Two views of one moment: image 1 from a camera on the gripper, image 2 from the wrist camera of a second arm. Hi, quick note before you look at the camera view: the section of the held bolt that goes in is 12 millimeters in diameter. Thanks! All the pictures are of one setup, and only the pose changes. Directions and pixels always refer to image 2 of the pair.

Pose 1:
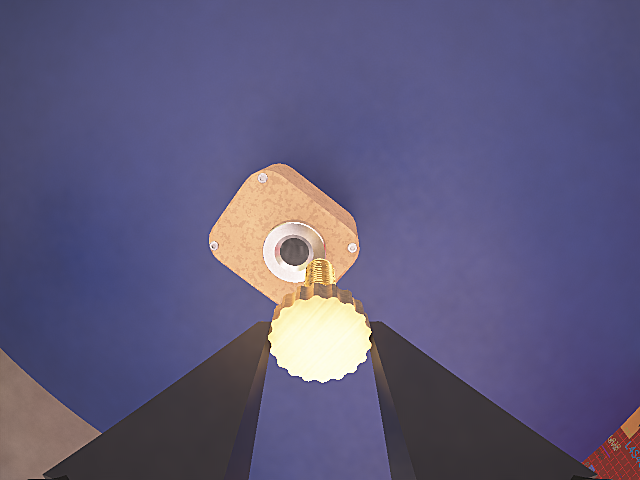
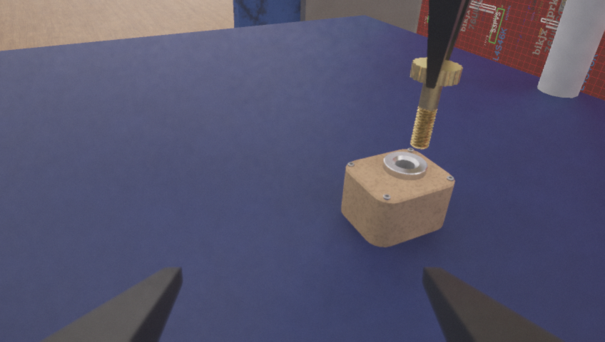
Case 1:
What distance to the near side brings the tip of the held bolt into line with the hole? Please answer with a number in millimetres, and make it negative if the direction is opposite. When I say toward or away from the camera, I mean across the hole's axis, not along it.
11
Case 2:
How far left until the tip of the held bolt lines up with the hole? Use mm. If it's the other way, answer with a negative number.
6
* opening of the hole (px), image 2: (405, 162)
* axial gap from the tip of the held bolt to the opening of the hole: 8 mm

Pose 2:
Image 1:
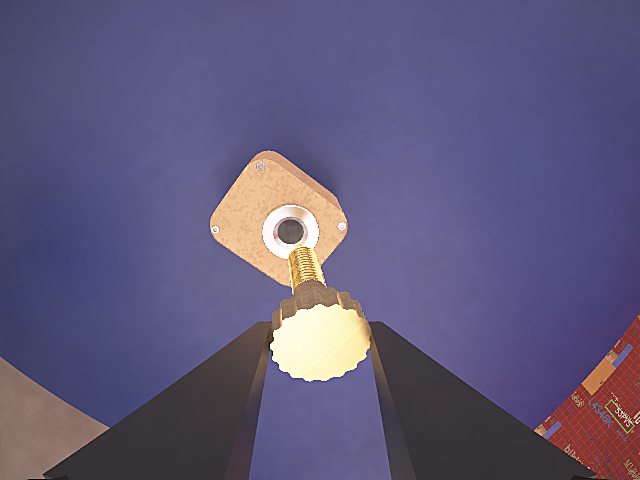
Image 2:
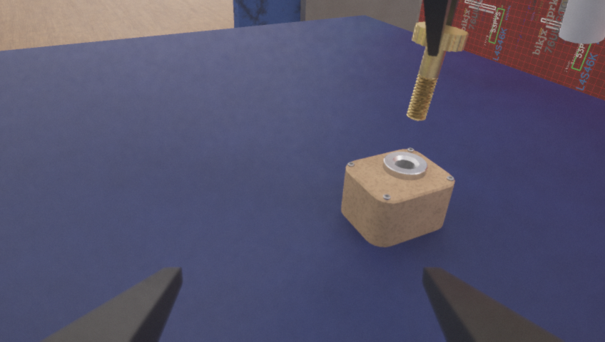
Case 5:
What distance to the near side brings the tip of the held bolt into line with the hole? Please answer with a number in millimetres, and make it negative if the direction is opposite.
5
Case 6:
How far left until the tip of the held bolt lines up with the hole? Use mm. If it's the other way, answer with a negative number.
1
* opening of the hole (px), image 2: (405, 162)
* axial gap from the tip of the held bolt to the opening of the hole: 30 mm

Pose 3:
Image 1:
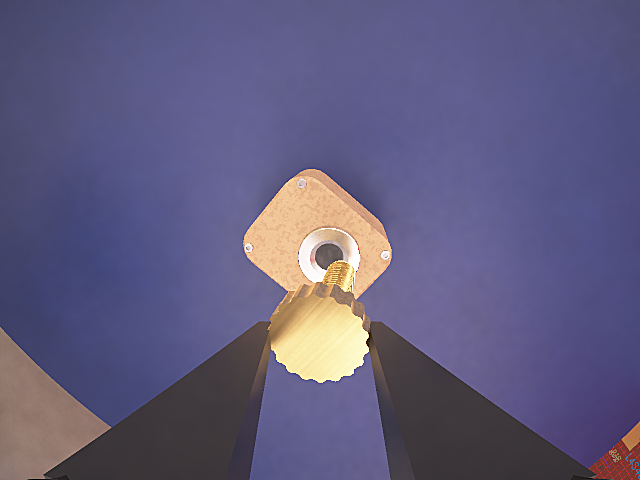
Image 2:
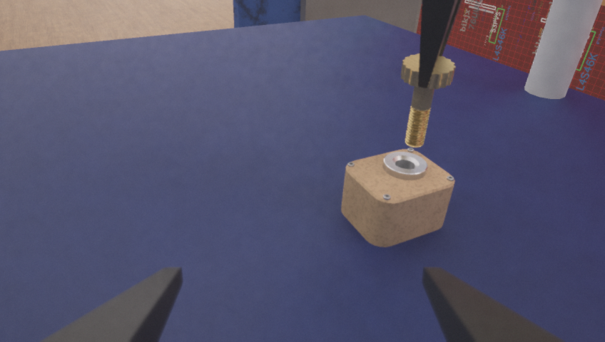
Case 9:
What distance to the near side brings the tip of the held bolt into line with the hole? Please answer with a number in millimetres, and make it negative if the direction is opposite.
6
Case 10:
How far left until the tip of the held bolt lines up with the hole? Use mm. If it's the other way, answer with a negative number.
3
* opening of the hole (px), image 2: (405, 162)
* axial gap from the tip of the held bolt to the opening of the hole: 12 mm

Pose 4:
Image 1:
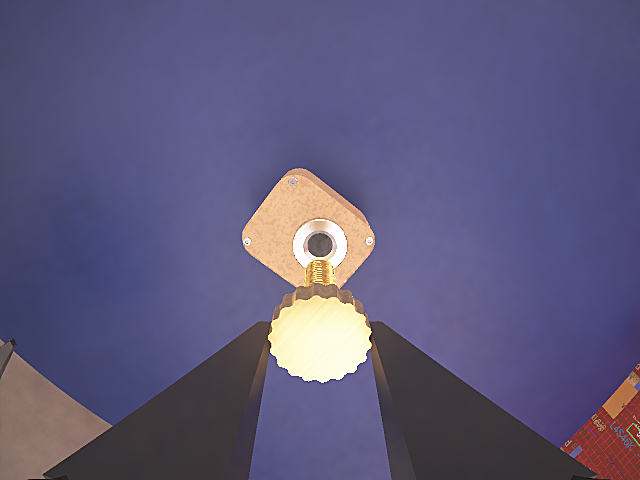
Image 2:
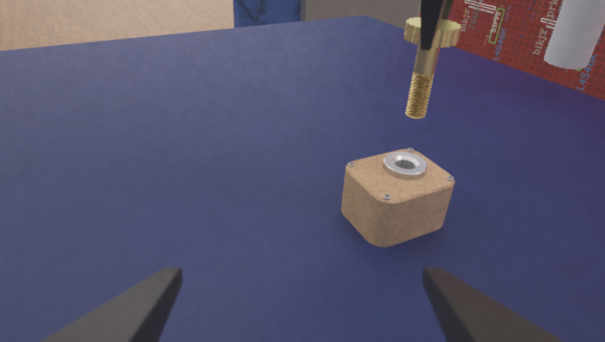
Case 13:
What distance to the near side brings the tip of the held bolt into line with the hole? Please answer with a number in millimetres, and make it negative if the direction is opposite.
0
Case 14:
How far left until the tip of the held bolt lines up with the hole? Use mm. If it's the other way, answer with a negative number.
0
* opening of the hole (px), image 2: (405, 162)
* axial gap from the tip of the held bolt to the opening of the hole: 33 mm
